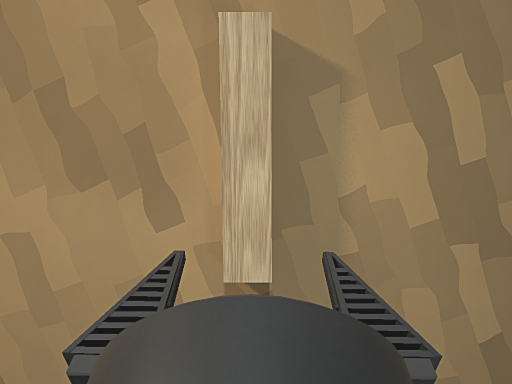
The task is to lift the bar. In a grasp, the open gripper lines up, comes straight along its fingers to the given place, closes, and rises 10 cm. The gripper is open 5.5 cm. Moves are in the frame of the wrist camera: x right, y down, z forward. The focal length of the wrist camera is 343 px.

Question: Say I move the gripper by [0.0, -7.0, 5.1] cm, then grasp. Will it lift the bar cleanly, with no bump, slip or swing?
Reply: Yes.
